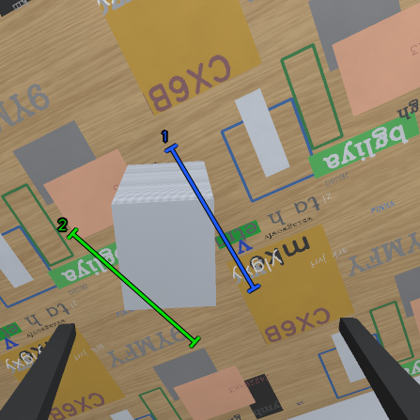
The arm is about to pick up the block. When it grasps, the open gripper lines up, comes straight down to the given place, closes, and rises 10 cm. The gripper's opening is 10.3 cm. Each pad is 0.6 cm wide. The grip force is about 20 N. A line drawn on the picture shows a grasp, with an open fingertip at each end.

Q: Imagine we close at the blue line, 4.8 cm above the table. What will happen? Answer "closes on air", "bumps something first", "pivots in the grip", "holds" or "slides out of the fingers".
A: slides out of the fingers
